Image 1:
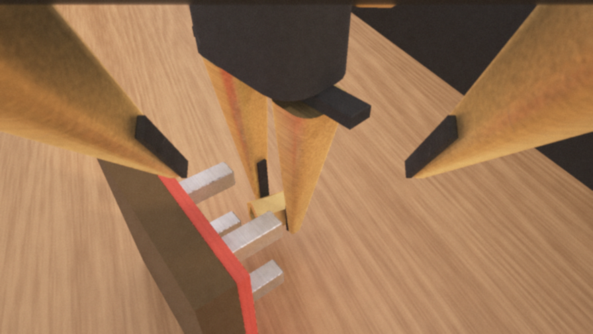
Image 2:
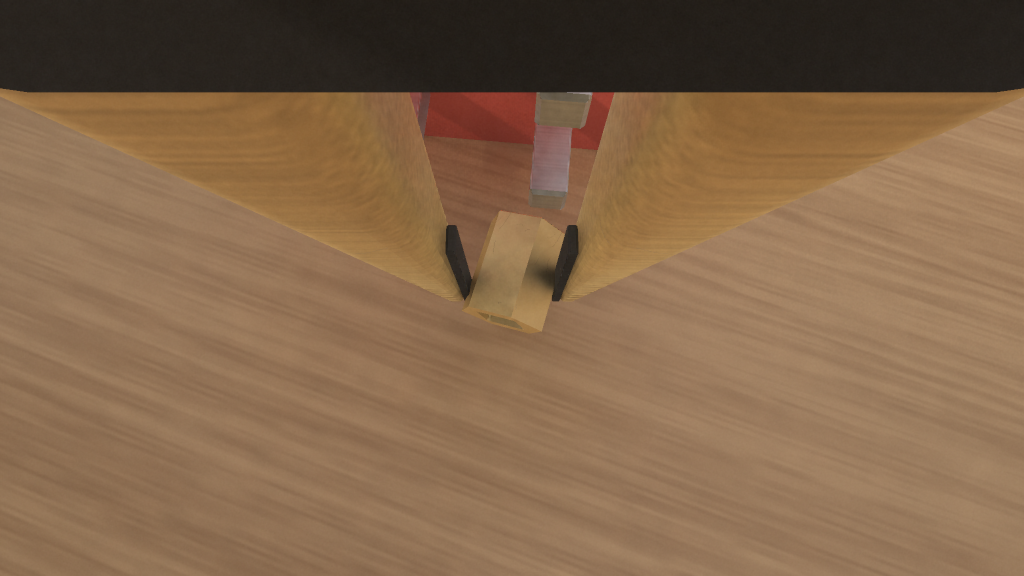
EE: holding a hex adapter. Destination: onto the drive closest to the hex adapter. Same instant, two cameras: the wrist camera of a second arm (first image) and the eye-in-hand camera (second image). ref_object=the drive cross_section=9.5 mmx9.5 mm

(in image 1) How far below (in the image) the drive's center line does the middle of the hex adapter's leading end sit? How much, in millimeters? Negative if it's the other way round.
2.9
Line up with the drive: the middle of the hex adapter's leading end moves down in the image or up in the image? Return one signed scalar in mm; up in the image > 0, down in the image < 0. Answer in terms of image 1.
2.9
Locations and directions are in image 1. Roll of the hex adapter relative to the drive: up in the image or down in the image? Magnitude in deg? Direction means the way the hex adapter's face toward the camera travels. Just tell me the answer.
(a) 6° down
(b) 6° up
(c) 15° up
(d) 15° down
d
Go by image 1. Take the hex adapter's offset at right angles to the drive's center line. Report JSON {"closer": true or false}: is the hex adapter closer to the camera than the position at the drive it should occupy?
{"closer": true}
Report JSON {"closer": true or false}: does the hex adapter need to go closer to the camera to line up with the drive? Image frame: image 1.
{"closer": false}
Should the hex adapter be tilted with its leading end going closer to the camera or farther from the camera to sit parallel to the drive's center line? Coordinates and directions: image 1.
Closer
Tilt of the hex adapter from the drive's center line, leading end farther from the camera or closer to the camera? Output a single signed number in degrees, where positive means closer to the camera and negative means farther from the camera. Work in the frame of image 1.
-6
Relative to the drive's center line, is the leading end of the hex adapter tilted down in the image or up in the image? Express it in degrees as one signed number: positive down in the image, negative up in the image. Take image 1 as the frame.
-10
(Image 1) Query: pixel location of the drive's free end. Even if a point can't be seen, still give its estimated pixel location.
(237, 220)
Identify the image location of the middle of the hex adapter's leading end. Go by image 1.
(253, 217)
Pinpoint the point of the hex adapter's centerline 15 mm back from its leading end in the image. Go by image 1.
(277, 209)
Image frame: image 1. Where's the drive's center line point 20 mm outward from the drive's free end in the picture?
(267, 204)
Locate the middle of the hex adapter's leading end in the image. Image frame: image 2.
(529, 228)
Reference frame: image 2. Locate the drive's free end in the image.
(547, 202)
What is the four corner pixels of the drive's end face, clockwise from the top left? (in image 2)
(532, 193), (564, 196), (561, 209), (530, 207)
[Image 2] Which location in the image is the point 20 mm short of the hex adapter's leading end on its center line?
(505, 304)
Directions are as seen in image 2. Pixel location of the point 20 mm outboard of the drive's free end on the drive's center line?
(540, 277)
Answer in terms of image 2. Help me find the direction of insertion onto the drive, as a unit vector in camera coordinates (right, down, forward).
[0.09, -0.96, 0.25]
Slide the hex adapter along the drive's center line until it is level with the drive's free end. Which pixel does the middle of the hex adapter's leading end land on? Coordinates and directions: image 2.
(531, 200)
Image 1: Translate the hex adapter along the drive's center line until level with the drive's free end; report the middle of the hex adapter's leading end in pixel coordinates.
(241, 224)
